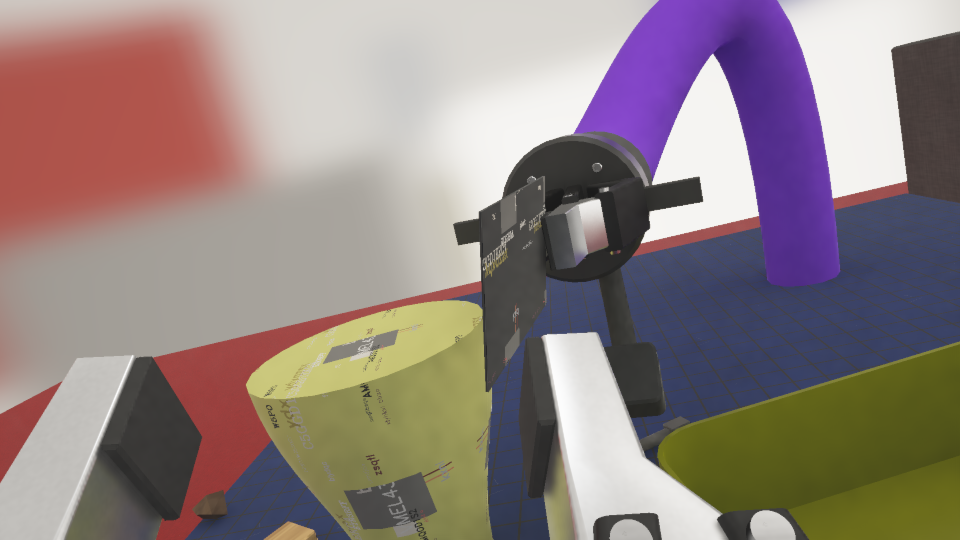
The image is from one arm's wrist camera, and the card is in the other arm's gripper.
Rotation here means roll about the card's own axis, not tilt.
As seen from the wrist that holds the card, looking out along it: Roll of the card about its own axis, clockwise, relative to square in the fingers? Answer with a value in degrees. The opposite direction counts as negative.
-11
